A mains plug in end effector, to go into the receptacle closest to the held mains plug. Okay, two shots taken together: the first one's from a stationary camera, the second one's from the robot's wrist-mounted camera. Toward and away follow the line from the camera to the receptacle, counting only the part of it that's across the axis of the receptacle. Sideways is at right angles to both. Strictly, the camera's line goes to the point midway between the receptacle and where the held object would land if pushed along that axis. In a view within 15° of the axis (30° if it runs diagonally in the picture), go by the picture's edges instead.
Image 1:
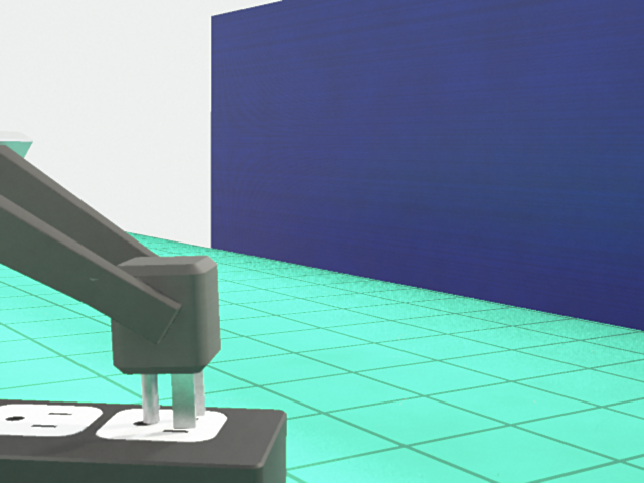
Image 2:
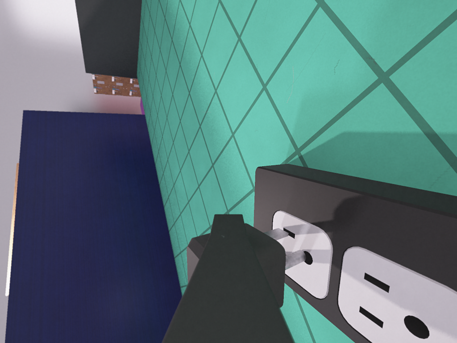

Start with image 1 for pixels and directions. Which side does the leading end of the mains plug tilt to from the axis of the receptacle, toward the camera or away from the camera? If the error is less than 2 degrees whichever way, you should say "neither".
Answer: neither

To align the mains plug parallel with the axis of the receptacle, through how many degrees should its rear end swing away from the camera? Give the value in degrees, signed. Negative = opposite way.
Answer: -1

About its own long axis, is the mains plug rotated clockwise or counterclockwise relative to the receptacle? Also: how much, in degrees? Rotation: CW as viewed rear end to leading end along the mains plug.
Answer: Counterclockwise, 1 degree

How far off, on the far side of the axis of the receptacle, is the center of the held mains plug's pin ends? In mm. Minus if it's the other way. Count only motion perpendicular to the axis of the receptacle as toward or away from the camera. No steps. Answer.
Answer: -0.4

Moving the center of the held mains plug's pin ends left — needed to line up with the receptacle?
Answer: Yes

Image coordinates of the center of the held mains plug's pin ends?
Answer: (172, 422)

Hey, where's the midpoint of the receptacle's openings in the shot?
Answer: (163, 423)

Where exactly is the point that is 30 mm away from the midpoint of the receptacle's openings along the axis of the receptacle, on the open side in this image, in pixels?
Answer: (162, 318)

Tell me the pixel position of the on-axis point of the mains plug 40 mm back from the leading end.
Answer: (165, 281)

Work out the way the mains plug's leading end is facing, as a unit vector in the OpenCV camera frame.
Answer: [0.03, 0.99, 0.10]

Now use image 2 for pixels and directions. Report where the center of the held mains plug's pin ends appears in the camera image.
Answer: (291, 249)

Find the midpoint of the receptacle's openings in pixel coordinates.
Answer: (296, 251)

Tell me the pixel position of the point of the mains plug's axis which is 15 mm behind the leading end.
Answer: (266, 259)

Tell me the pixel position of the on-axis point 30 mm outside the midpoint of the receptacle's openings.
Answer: (240, 272)

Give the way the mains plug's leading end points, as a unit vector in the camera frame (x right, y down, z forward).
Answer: [0.84, -0.10, 0.53]

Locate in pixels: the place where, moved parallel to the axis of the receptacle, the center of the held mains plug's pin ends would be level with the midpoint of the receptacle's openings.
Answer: (292, 248)

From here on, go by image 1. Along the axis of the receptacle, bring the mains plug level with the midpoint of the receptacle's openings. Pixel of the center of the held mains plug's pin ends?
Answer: (172, 423)
